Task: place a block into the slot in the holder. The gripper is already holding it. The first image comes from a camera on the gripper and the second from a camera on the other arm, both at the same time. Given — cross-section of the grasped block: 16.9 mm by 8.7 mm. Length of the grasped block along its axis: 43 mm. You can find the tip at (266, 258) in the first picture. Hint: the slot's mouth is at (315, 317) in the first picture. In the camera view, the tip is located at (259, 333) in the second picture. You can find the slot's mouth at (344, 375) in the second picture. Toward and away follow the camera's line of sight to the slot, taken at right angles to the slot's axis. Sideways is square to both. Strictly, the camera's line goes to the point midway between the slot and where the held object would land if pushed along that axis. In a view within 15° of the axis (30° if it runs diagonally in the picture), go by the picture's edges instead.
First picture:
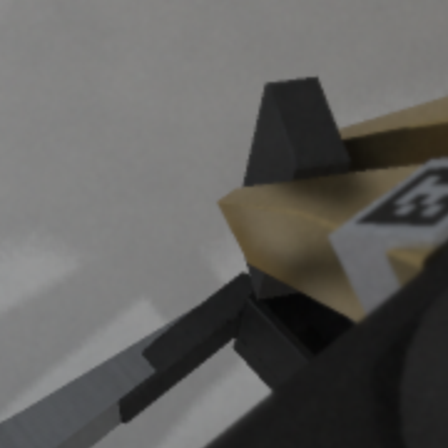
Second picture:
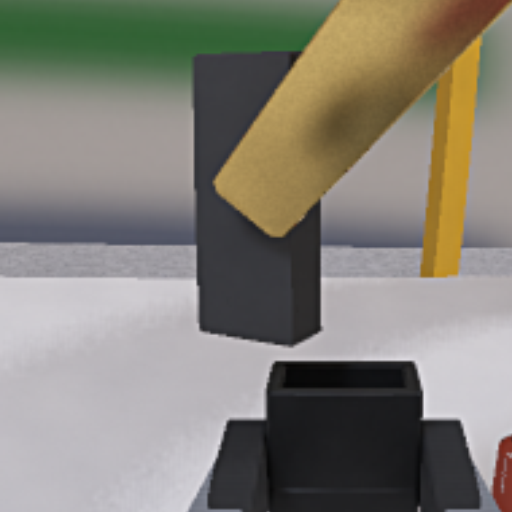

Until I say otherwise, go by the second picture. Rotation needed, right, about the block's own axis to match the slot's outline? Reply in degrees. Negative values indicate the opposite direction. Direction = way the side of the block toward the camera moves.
27

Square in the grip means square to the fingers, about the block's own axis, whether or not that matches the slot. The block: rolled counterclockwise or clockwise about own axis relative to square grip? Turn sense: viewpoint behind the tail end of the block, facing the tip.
Clockwise

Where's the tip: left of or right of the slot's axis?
Left

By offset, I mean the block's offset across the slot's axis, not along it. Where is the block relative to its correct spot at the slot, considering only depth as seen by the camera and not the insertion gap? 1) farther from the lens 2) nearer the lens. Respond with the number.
2

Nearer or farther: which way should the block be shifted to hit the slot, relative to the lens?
Farther

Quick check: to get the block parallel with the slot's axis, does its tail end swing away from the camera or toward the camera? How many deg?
0°

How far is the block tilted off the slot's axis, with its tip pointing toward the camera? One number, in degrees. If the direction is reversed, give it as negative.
0

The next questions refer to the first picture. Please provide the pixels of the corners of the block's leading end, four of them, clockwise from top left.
(237, 226), (275, 220), (298, 291), (258, 298)

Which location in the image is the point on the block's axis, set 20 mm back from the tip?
(283, 200)

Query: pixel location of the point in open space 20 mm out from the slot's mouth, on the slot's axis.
(337, 266)

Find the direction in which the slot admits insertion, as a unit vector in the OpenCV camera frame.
[-0.06, 0.55, 0.83]

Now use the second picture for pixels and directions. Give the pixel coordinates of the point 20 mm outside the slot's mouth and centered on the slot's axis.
(344, 252)

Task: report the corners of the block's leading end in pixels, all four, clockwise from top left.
(203, 332), (231, 320), (317, 334), (291, 347)

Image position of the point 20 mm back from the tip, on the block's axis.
(257, 204)

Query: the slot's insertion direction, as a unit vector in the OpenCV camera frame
[0.00, 0.99, 0.14]

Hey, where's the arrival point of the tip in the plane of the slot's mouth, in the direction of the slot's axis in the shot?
(261, 380)

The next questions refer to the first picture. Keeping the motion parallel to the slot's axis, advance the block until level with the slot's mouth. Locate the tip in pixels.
(261, 277)
